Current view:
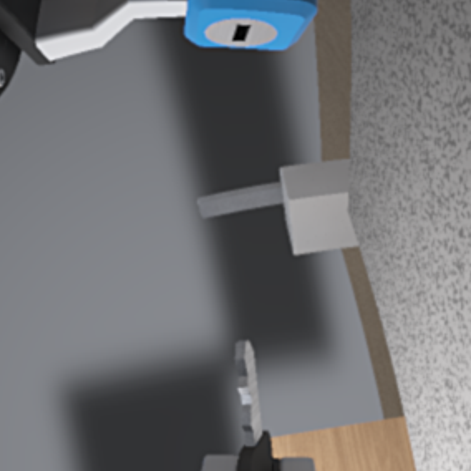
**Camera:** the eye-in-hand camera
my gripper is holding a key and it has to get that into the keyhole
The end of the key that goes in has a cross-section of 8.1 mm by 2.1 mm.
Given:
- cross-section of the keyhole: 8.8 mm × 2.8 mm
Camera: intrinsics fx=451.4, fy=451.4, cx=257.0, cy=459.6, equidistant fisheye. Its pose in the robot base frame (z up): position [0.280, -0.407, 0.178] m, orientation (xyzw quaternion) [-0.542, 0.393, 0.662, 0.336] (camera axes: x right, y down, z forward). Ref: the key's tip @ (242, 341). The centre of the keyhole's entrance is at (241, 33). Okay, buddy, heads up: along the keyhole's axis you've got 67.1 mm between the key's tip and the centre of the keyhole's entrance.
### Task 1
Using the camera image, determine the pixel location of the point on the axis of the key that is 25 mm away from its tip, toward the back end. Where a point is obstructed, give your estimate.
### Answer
(254, 451)
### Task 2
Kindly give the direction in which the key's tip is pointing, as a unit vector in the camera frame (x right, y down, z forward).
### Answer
[-0.10, -0.91, -0.40]
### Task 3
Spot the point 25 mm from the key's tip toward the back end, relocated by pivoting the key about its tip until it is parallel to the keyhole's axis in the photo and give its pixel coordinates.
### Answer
(241, 448)
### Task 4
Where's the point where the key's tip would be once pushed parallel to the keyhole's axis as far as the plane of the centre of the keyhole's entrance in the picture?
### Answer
(247, 33)
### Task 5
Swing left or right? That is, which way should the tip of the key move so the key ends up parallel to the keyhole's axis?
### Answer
Right
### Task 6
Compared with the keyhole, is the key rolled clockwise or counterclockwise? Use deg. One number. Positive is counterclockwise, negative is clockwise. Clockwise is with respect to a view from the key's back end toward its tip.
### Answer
+23
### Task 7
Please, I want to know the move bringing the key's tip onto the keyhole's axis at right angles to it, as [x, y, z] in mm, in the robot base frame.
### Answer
[0.3, -0.3, 1.3]
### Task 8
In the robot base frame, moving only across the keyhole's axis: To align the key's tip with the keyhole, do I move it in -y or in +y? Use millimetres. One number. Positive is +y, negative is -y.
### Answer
0
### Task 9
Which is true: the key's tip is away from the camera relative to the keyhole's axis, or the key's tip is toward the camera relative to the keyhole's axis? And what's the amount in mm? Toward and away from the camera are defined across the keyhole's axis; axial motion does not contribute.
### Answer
0 mm
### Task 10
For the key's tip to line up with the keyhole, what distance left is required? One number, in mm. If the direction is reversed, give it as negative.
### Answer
+1
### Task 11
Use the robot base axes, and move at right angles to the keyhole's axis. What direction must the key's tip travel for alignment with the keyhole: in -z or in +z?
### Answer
+z
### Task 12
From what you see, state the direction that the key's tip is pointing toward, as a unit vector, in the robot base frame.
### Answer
[0.99, 0.06, -0.08]
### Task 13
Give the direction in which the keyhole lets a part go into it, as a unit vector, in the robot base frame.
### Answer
[0.98, 0.00, -0.20]
